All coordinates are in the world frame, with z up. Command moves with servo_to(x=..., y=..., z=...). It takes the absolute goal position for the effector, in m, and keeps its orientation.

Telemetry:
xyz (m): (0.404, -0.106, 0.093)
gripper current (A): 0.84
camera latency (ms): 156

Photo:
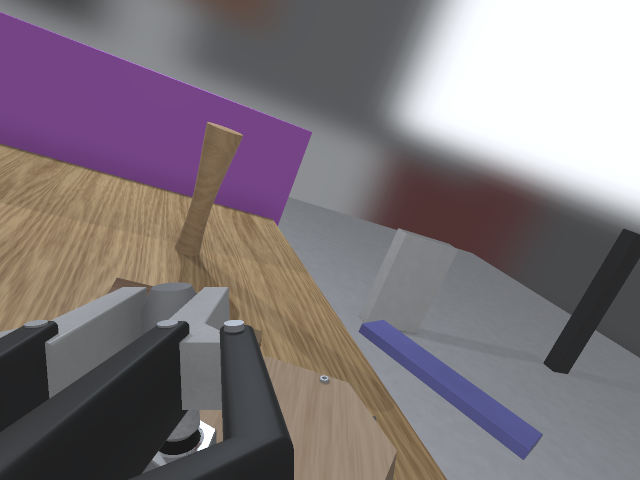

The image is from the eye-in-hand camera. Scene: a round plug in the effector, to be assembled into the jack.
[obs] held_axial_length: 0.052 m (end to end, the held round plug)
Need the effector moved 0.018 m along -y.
servo_to(x=0.404, y=-0.124, z=0.093)
